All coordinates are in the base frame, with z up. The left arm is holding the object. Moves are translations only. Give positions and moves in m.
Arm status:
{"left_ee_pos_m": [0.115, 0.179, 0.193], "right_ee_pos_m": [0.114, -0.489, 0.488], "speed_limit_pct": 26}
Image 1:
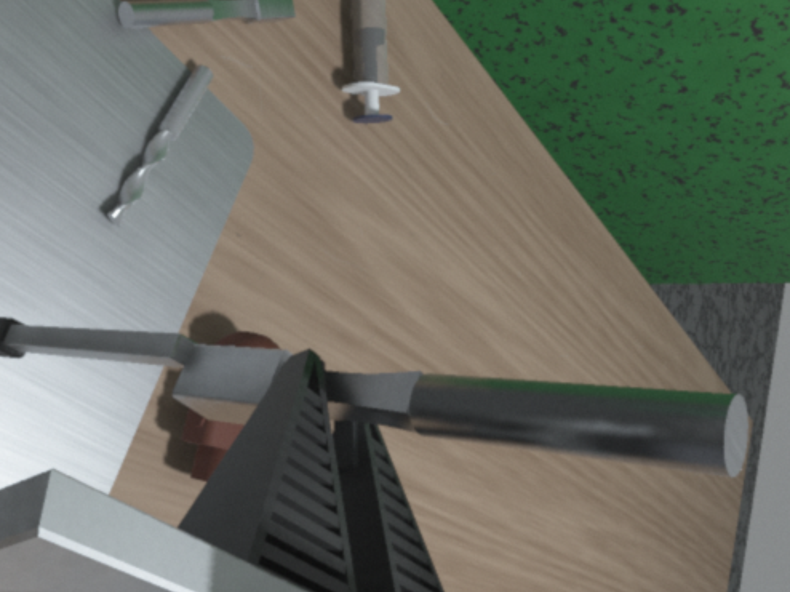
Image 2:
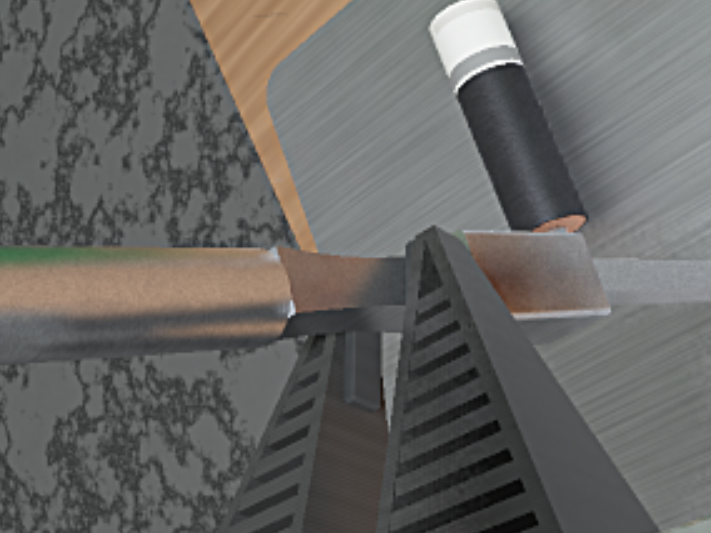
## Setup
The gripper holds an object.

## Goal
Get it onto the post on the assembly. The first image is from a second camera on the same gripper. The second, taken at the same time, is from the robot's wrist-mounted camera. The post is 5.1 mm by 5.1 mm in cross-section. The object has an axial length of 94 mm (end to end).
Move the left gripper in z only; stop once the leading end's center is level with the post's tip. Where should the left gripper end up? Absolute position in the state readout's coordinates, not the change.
[0.115, 0.179, 0.193]
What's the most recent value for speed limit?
26%
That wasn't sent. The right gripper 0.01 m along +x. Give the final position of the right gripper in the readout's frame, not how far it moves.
[0.124, -0.489, 0.488]
